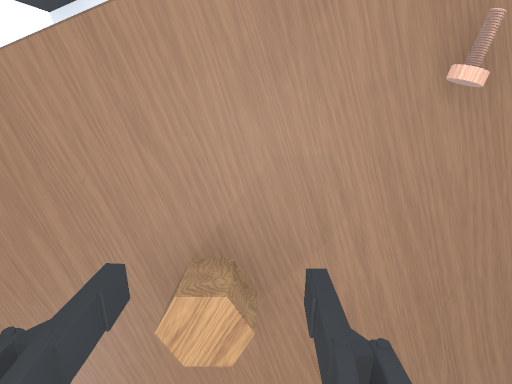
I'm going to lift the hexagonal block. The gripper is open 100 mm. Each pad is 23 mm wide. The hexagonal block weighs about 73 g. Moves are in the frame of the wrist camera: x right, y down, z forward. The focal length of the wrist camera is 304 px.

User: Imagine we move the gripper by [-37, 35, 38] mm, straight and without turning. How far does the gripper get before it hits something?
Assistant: About 49 mm

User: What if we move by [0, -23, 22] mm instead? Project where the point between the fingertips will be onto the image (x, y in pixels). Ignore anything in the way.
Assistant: [220, 236]

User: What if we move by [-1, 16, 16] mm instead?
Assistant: [218, 302]

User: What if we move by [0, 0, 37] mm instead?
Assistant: [222, 267]

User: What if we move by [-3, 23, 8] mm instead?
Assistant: [212, 319]

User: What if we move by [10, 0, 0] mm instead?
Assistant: [233, 283]
